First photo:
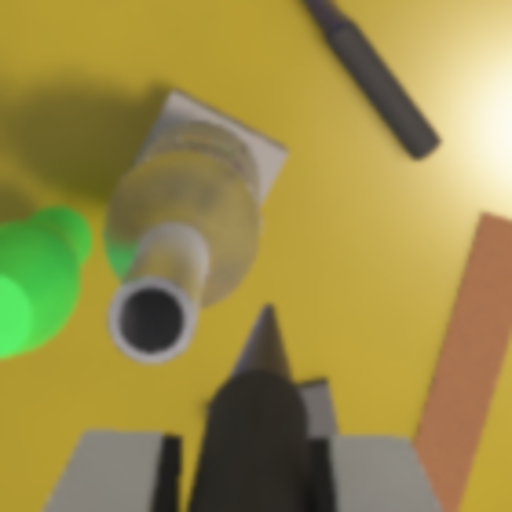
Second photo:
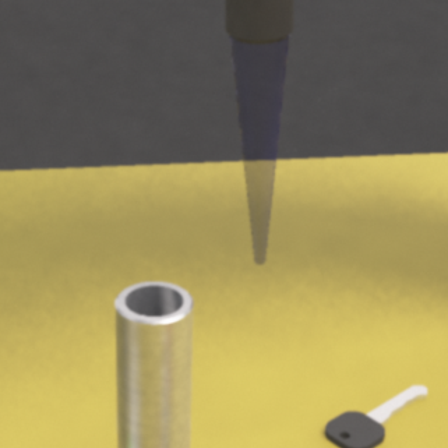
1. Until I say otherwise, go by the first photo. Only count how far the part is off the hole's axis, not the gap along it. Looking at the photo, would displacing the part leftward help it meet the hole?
Yes
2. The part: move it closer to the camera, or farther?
Farther
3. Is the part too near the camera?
Yes
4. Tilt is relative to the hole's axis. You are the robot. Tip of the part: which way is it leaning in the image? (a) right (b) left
a
